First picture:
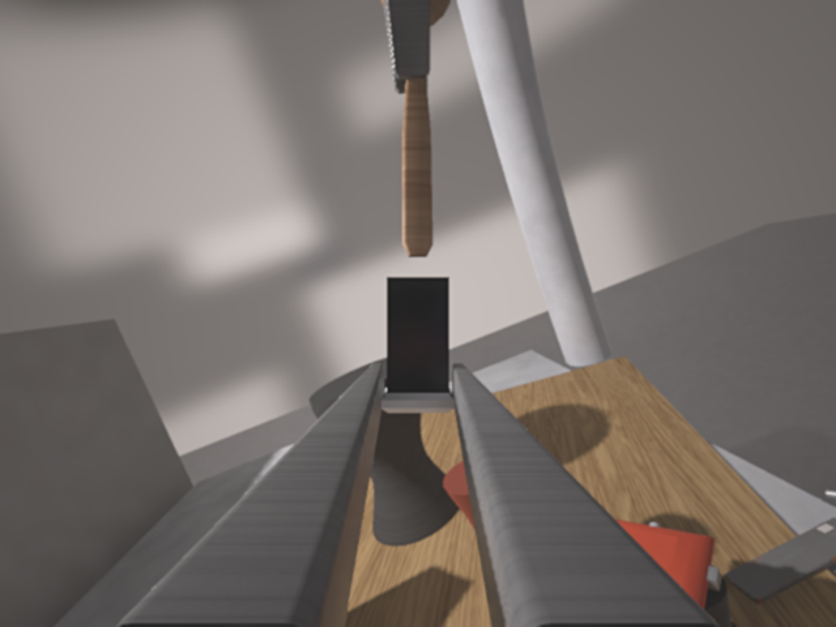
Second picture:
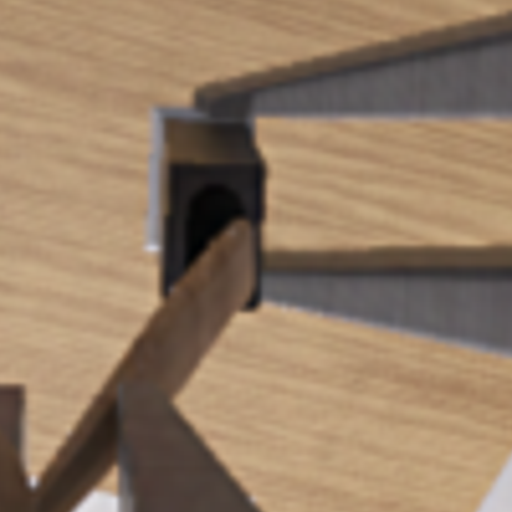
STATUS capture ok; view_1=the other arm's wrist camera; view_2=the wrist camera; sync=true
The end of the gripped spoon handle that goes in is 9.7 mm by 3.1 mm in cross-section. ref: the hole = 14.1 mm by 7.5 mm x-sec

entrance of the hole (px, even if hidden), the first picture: (418, 278)
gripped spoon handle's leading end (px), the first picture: (417, 256)
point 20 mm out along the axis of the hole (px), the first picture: (418, 215)
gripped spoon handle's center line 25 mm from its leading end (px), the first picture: (417, 183)
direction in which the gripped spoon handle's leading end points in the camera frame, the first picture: [0.01, 0.98, -0.21]
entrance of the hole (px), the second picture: (213, 238)
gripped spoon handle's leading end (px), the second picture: (246, 251)
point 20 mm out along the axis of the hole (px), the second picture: (223, 277)
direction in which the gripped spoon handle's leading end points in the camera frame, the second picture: [0.30, -0.20, 0.93]
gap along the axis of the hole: 6.5 mm
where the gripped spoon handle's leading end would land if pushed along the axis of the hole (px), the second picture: (242, 239)
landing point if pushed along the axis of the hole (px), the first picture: (417, 277)
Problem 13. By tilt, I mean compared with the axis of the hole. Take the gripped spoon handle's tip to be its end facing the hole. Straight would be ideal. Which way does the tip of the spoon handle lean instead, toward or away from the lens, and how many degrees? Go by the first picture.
Toward the lens, 14°
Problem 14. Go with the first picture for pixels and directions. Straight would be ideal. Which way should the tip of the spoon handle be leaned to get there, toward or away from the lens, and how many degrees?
Away from the lens, 14°
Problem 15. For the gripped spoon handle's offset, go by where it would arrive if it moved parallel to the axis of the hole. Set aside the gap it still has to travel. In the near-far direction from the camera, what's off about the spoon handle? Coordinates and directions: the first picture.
It's too near the camera.
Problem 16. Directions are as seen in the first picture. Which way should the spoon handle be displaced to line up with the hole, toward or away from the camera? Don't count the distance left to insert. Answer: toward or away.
away
